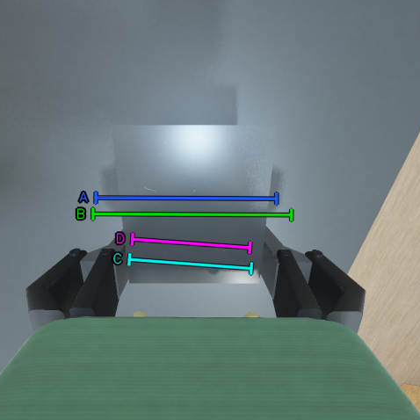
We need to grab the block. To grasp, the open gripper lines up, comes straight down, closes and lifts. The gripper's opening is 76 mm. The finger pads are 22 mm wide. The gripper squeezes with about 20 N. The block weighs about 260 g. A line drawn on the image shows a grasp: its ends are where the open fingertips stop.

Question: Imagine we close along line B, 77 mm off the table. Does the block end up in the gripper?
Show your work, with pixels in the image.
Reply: Open fingertips: (92, 213) and (291, 215)
Way in: clear.
Between the pads: nothing. They close 4 mm short of it.
Answer: No.
